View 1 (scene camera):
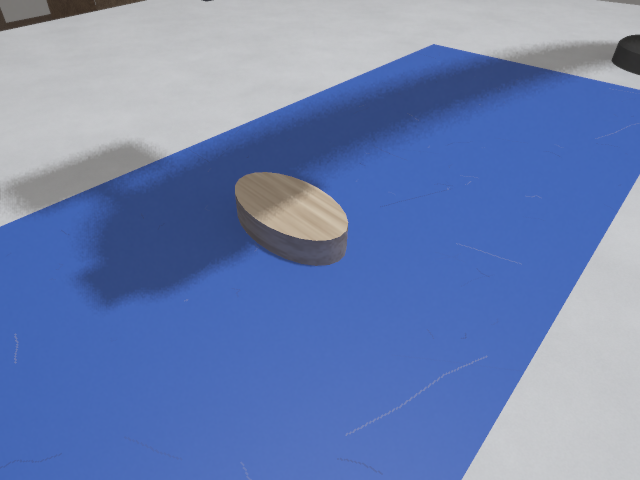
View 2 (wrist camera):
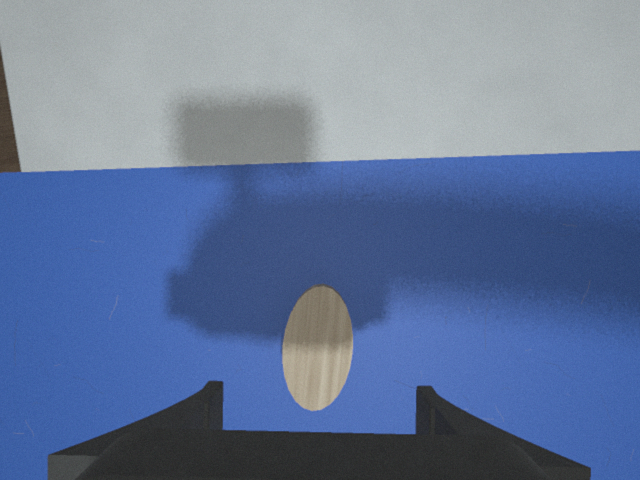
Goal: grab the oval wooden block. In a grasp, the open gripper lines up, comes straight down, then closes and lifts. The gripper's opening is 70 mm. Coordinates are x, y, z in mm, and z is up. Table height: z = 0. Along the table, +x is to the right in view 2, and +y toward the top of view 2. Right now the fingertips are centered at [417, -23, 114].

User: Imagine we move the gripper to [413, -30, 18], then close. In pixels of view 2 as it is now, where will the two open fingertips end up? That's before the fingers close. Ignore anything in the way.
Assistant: [254, 354] and [374, 356]

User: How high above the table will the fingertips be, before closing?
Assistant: 18 mm

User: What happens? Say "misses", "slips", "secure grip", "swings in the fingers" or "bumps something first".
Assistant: misses
